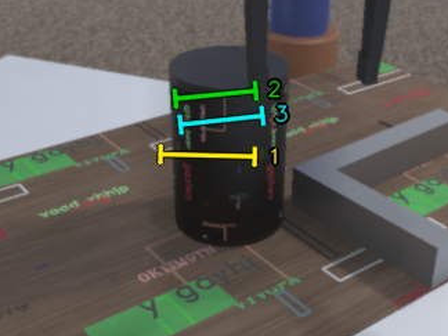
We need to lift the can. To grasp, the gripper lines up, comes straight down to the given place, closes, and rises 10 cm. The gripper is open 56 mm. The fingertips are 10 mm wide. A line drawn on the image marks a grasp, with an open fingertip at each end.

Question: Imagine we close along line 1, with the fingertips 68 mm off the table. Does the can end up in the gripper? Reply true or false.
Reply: false
